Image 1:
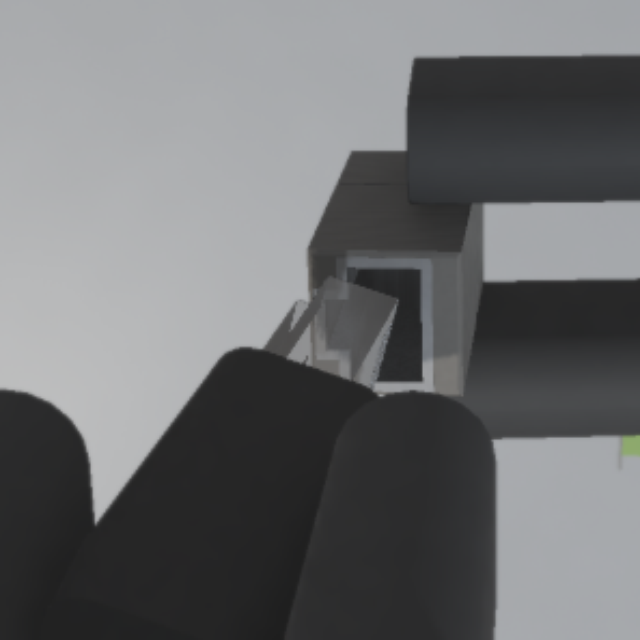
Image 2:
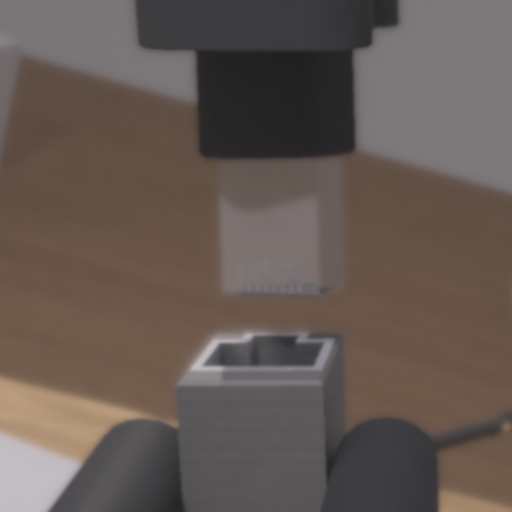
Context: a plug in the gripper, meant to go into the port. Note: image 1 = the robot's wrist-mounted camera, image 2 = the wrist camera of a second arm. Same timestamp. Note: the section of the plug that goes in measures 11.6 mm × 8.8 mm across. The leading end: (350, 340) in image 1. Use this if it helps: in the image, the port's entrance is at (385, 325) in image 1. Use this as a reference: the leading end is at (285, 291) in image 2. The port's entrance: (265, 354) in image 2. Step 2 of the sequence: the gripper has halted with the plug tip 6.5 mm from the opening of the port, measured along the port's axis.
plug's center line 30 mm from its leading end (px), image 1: (221, 554)
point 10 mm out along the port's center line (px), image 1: (369, 380)
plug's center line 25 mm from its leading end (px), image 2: (277, 65)
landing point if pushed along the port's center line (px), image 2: (287, 346)
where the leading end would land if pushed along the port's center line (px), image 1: (361, 306)
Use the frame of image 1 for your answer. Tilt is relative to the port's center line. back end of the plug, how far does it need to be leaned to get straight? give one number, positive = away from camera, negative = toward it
-4°
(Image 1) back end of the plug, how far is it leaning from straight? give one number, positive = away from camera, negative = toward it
+4°
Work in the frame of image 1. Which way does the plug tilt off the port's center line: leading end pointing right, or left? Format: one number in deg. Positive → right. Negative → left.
7
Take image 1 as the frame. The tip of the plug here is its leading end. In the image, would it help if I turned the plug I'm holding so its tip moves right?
No
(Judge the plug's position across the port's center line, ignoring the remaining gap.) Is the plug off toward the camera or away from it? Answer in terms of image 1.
toward
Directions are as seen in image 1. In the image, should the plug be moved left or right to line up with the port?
Right
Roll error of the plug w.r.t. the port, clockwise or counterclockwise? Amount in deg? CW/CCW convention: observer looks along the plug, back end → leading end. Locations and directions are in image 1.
clockwise, 15°
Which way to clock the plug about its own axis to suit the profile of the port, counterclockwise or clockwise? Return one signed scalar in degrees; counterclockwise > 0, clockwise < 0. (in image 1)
15
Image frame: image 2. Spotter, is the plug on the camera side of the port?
No
